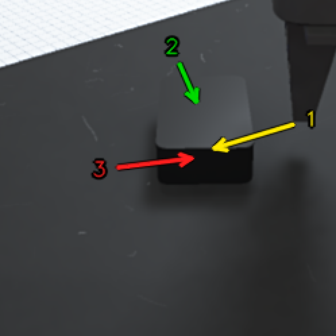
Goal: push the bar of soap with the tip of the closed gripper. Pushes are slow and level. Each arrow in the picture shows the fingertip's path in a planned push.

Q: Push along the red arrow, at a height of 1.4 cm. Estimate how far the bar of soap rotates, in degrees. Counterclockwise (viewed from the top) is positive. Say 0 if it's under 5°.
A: 23
